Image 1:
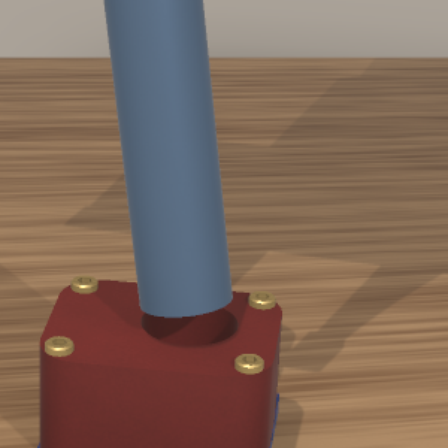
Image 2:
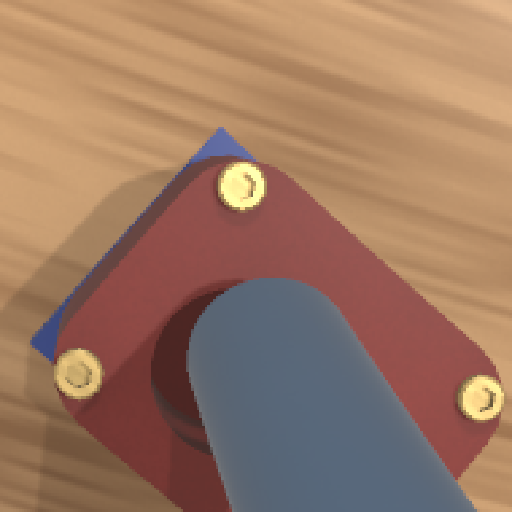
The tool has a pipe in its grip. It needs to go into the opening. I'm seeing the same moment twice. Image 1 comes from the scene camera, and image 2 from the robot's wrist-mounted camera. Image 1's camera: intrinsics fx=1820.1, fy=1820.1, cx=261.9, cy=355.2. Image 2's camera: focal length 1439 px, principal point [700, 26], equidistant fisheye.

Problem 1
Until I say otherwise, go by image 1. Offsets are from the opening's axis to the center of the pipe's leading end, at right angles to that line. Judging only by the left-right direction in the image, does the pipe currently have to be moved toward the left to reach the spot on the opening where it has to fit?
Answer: No
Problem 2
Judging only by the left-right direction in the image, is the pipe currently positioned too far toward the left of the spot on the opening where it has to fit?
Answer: Yes
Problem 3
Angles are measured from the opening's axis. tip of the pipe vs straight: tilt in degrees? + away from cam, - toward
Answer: -8°
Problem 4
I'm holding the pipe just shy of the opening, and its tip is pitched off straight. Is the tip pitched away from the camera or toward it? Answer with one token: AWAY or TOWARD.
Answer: TOWARD
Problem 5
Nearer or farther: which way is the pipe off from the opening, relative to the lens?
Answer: Nearer
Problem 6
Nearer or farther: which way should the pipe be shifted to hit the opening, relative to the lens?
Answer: Farther
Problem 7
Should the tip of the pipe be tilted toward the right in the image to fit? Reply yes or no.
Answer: no
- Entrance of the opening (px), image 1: [189, 322]
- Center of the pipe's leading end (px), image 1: [186, 301]
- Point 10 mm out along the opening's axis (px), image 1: [191, 286]
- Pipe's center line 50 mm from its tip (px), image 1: [164, 97]
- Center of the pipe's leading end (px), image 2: [271, 358]
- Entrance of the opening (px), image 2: [236, 375]
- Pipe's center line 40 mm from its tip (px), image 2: [332, 484]
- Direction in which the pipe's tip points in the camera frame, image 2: [-0.43, -0.13, 0.89]
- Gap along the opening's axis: 8.5 mm
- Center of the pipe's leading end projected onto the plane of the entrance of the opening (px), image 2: [263, 348]
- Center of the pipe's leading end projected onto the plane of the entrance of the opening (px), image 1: [185, 332]
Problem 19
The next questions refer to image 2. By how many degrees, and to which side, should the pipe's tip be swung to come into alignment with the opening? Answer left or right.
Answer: 2 degrees, right
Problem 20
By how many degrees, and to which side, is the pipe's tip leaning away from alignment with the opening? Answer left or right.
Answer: 2 degrees, left
